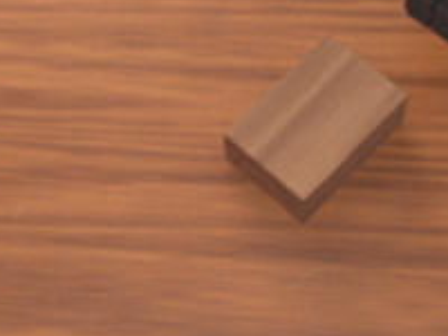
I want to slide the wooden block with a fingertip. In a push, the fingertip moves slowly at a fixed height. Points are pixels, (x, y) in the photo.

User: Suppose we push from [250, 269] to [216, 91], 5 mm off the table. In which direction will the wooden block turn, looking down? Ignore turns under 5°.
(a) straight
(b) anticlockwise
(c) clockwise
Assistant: c
